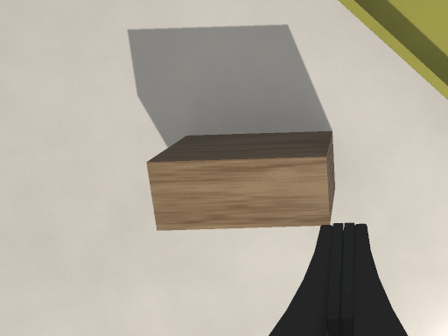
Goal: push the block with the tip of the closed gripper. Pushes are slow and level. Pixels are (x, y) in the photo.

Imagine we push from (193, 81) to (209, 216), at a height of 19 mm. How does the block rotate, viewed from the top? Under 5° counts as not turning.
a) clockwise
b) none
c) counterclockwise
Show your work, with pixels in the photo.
In the photo, it goes mostly down.
The center of mass is at (252, 176).
The push's line passes left of the center of mass.
Pushing down, left of the center of mass, turns it counterclockwise.
Answer: c
